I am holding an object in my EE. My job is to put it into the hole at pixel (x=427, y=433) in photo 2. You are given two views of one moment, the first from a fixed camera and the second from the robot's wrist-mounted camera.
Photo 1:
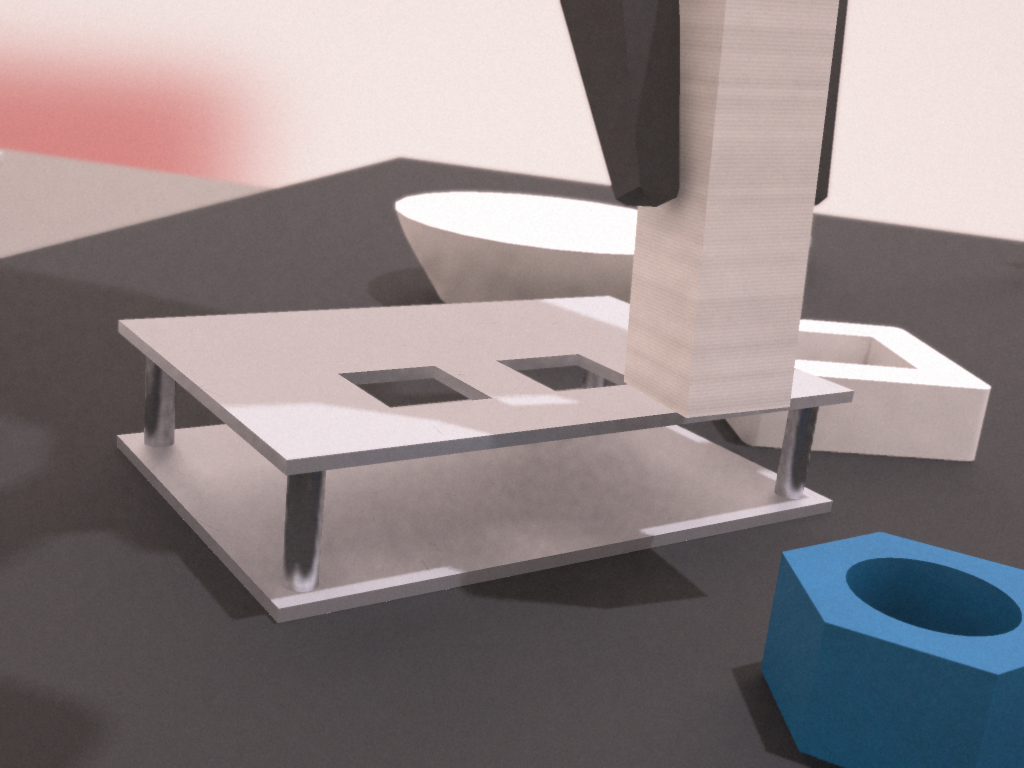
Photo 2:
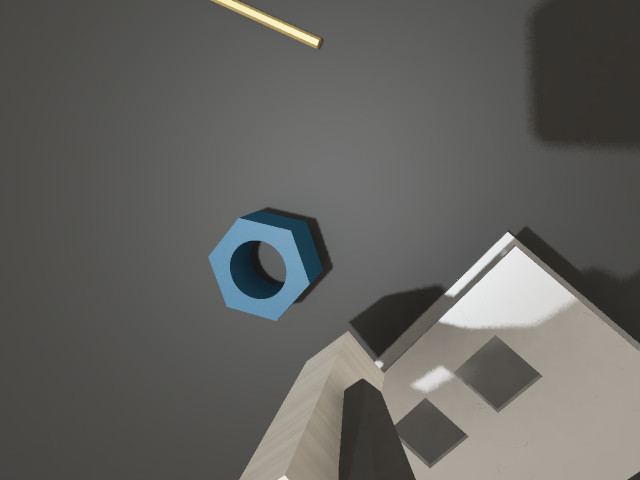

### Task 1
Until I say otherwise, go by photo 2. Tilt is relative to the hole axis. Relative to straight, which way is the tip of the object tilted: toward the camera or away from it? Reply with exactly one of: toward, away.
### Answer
away
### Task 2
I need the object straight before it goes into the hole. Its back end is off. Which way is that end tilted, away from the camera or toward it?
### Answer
Toward the camera.
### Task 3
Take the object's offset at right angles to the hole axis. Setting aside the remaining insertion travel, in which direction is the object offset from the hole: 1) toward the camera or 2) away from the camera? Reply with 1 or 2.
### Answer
1
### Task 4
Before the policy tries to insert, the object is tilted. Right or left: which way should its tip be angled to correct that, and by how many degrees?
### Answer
Right, 2.6 degrees
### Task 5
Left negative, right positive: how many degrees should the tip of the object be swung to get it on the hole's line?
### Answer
2.6°
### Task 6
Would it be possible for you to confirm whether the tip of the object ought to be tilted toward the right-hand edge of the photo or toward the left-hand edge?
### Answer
It ought to be tilted toward the right-hand edge.
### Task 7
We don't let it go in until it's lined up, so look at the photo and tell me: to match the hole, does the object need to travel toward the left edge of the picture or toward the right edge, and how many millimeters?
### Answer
Toward the right edge, 29 mm
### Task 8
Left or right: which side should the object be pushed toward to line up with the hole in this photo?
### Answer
right
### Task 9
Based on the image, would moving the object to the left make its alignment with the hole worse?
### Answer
Yes
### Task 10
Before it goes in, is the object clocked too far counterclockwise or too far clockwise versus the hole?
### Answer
clockwise
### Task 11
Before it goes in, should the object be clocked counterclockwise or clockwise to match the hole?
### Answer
counterclockwise
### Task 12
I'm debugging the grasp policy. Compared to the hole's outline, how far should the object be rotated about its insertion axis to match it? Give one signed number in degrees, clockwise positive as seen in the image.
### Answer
-9.5°
